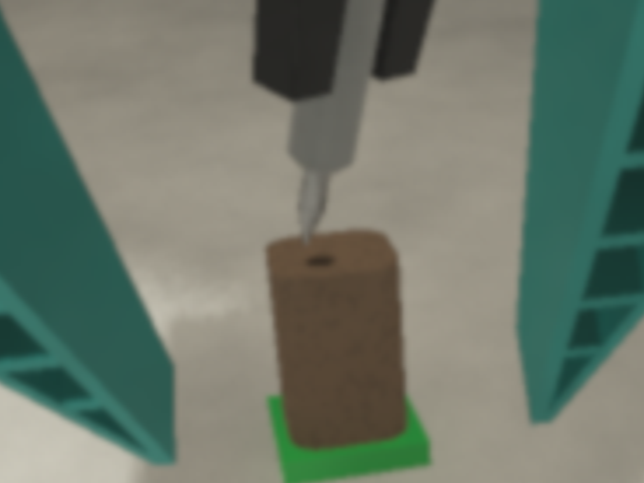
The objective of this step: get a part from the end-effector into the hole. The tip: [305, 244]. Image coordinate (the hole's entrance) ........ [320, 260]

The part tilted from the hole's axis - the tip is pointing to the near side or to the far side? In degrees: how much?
far side, 9.7°
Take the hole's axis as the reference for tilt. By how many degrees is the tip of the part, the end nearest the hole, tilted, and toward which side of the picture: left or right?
13.0° to the left
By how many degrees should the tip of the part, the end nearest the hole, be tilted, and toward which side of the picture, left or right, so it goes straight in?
13.0° to the right
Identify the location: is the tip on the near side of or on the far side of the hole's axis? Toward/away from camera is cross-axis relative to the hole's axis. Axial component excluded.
near side
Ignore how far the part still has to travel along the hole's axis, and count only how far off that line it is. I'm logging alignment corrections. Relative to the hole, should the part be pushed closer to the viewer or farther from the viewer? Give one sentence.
It should be pushed farther from the viewer.
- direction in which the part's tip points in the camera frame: [-0.21, 0.79, 0.57]
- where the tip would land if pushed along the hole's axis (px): [307, 268]
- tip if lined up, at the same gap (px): [318, 236]
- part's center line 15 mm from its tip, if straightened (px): [297, 164]
